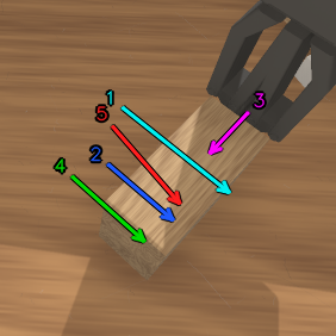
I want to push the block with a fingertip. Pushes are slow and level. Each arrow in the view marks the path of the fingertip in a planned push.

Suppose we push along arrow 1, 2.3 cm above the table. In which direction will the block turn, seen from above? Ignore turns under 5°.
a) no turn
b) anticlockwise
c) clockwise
c
